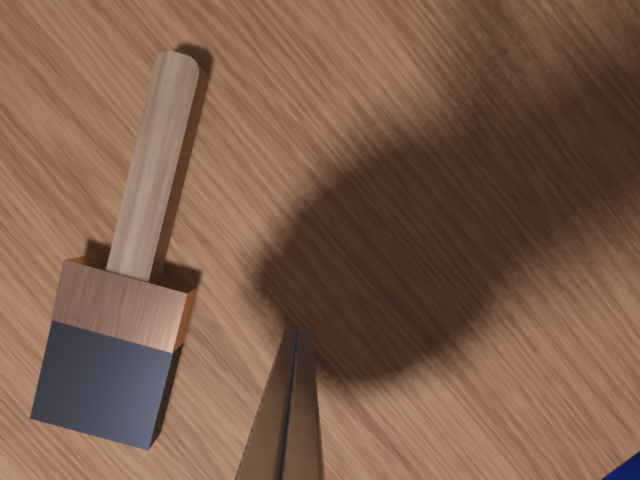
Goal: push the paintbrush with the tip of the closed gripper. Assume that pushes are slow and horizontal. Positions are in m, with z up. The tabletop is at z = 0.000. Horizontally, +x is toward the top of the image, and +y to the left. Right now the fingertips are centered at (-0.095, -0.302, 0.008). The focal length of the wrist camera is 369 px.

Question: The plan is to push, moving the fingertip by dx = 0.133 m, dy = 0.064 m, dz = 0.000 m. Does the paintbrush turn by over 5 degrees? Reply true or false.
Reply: true

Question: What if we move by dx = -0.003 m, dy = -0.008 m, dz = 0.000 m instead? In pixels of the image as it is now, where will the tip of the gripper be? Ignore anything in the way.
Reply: (316, 344)
